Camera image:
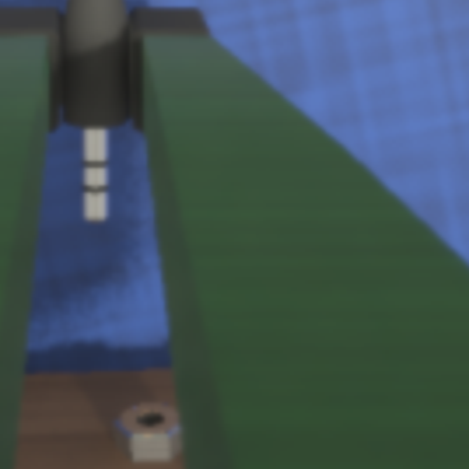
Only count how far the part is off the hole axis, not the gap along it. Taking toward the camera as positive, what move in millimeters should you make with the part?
5.6 mm
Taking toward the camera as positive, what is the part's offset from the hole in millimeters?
-5.6 mm
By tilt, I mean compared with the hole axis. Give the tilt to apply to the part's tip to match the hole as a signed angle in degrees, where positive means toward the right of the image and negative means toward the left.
+3.4°
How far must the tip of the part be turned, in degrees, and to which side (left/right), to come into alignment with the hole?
3.4 degrees, right
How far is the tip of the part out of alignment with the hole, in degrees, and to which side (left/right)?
3.4 degrees, left
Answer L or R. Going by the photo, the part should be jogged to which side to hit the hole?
R
